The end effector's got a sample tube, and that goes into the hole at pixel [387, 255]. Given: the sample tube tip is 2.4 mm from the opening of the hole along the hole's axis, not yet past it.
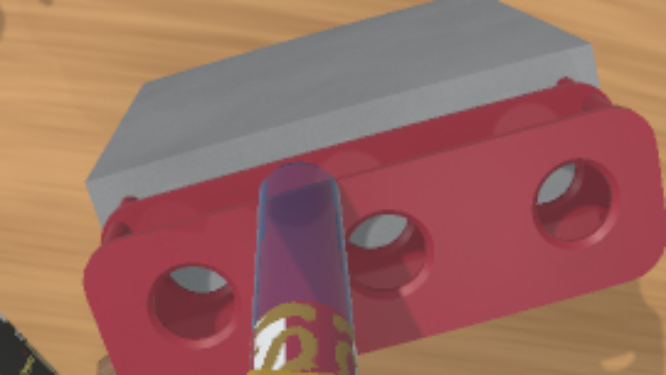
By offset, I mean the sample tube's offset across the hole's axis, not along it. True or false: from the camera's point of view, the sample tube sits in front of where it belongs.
True

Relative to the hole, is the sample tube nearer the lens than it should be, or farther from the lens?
Nearer

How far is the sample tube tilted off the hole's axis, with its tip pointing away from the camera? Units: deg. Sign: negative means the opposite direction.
-9

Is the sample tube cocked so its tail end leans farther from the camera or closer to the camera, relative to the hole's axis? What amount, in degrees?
9° farther

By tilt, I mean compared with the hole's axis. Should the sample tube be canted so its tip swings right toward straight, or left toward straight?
Left

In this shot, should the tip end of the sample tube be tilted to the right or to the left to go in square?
It should be tilted to the left.

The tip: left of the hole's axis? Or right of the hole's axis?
left

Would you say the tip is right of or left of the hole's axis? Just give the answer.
left
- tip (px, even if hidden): x=299, y=196
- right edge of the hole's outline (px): x=427, y=245
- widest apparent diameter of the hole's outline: 83 px
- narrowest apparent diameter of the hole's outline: 76 px
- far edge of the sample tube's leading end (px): x=308, y=226
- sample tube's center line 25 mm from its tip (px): x=301, y=265
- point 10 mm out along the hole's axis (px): x=393, y=275
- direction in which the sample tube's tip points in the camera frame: [0.10, -0.54, 0.84]
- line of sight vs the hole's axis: 23°
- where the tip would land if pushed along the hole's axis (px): x=298, y=192
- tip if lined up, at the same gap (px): x=388, y=260
